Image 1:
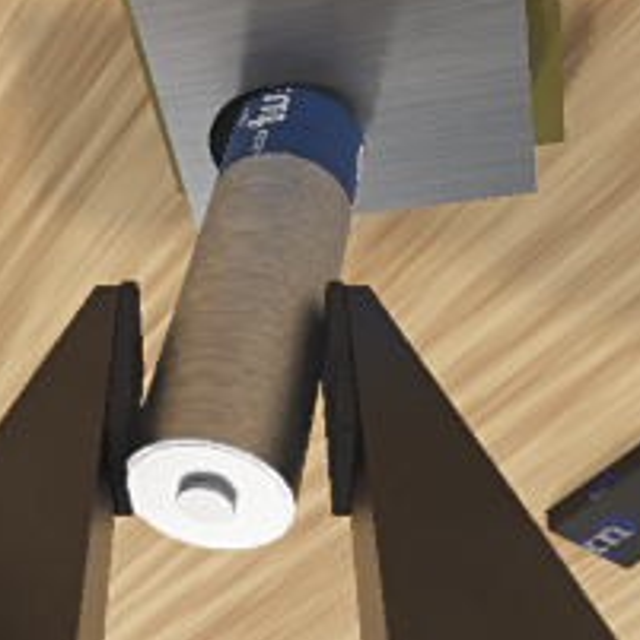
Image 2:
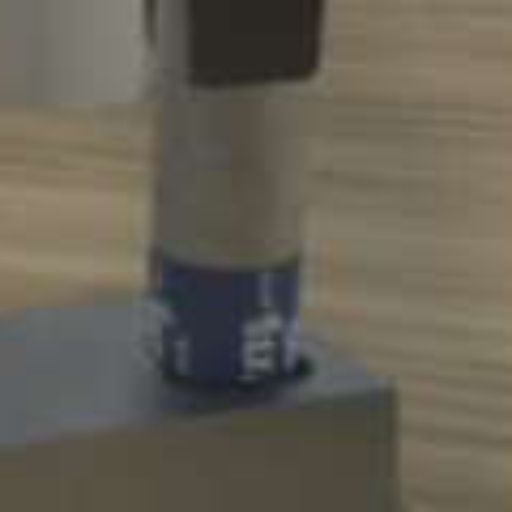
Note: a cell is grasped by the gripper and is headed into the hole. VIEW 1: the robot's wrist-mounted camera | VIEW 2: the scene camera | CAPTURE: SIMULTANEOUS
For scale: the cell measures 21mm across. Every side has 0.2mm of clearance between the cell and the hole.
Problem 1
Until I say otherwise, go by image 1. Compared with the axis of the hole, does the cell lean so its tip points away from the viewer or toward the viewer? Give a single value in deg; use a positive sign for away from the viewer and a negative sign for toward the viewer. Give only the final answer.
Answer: -3

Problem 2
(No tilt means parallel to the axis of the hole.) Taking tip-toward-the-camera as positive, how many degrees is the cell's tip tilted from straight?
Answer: 3 degrees

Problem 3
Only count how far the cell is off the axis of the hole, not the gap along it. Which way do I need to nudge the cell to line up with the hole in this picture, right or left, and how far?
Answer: Left, 4 mm

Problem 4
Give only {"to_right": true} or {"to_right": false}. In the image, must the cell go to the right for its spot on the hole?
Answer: {"to_right": false}

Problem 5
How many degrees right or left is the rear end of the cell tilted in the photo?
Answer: 8° left.

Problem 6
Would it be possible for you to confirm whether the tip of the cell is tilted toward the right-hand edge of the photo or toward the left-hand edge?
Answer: It is tilted toward the right-hand edge.
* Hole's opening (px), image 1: (275, 144)
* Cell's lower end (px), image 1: (298, 142)
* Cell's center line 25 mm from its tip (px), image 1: (271, 246)
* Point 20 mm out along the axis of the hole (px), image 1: (270, 221)
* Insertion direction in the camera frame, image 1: [0.06, -0.67, 0.74]
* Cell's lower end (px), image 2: (221, 350)
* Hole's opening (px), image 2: (236, 368)
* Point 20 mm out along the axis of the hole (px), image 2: (232, 228)
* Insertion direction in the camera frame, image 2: [0.05, 0.97, 0.24]
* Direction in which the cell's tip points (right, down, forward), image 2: [0.00, 0.93, 0.36]
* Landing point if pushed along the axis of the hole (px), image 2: (221, 360)
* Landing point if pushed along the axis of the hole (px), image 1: (298, 137)

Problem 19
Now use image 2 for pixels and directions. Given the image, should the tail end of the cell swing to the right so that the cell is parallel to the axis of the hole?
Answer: No

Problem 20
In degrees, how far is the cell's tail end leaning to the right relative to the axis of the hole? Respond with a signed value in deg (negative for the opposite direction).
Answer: 4
